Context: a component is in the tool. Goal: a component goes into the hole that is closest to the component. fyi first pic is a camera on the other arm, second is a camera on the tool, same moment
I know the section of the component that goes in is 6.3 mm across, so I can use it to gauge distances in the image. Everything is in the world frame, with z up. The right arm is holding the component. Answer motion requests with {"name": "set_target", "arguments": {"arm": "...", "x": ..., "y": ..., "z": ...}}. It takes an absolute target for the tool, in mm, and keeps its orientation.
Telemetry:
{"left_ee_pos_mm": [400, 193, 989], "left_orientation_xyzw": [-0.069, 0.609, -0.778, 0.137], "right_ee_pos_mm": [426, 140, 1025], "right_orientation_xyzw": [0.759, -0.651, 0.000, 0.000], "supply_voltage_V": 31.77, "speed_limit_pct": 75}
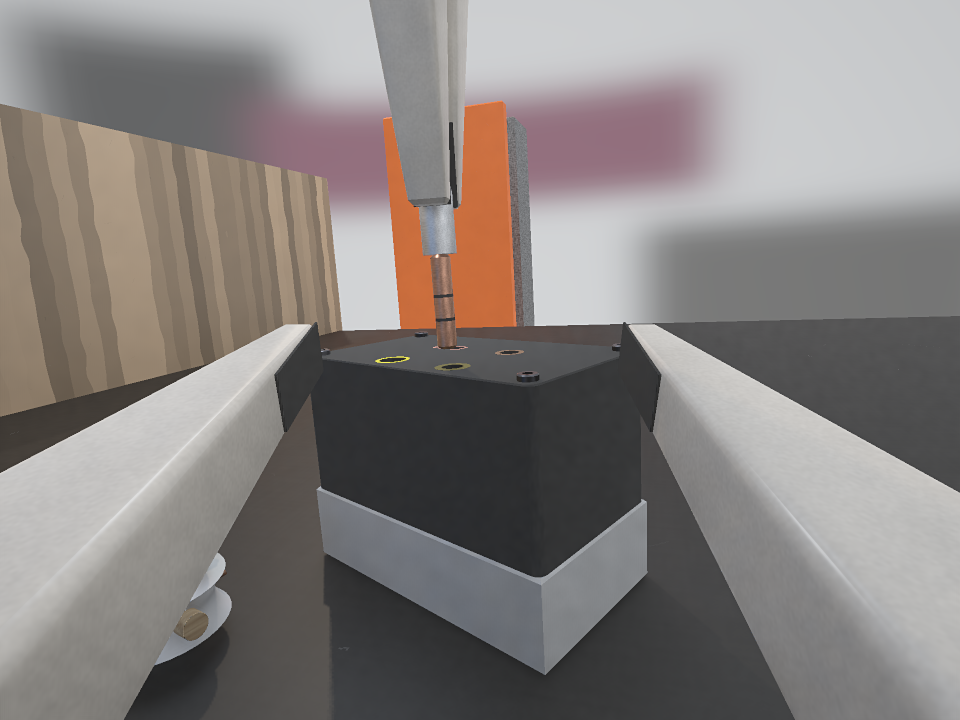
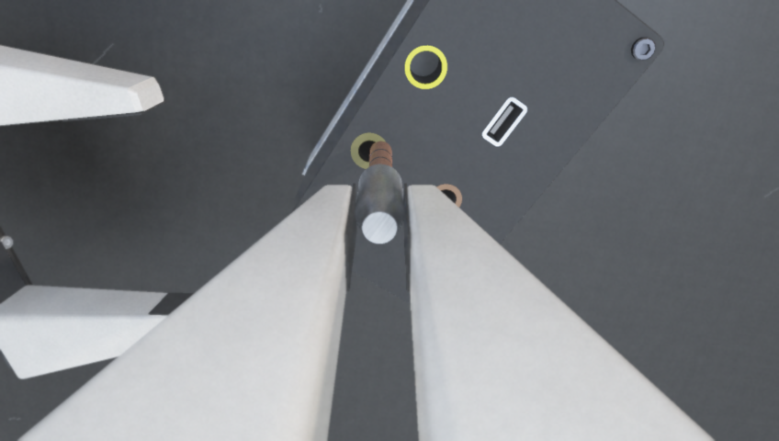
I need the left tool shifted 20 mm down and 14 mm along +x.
{"name": "set_target", "arguments": {"arm": "left", "x": 414, "y": 193, "z": 969}}
